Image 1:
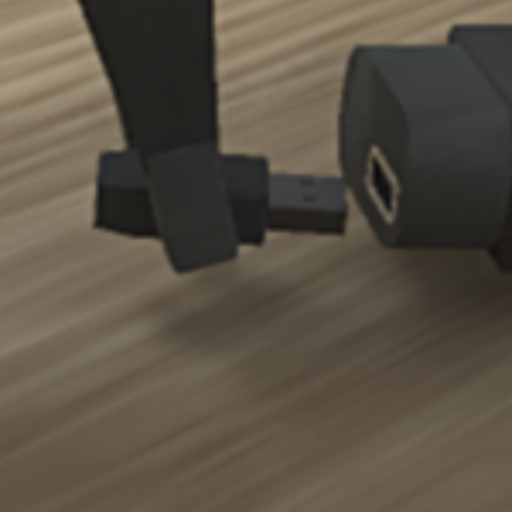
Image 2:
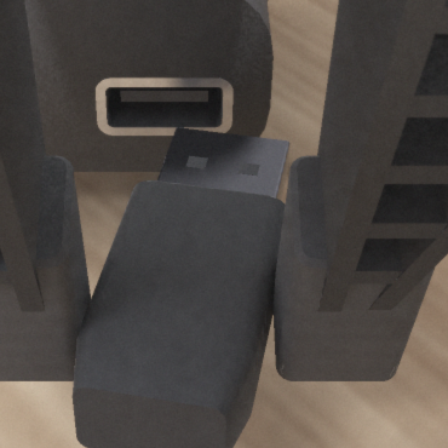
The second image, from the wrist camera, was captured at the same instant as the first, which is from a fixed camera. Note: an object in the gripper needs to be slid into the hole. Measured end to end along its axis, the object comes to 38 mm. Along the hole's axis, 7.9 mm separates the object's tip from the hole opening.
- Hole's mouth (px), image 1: (382, 184)
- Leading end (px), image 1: (345, 206)
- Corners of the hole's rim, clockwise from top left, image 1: (374, 151), (395, 187), (390, 218), (369, 181)
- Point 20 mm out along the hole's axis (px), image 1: (257, 185)
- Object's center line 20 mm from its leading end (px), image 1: (214, 197)
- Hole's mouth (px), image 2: (164, 107)
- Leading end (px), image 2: (232, 150)
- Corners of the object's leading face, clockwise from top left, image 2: (176, 125), (290, 139), (287, 174), (176, 160)
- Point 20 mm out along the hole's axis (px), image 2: (162, 222)
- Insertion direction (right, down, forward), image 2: [0.00, -0.68, 0.73]
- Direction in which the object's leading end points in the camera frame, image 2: [0.21, -0.68, 0.70]
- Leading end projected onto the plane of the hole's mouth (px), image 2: (229, 108)
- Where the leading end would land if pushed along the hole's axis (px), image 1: (394, 206)
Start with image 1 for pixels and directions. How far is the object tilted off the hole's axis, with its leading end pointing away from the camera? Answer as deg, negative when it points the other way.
-11
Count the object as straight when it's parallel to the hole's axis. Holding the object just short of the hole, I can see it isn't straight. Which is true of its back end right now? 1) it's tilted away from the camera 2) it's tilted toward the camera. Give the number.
1
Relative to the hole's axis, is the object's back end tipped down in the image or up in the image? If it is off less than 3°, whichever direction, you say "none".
Up
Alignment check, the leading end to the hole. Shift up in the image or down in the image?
Up
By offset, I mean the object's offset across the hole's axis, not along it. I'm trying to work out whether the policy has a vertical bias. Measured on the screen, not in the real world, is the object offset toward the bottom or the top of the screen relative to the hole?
Bottom
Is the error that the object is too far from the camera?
No
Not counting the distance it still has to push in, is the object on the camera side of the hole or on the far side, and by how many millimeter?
On the camera side, 6.4 mm.
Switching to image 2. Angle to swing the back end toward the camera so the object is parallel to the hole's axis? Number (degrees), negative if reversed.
1
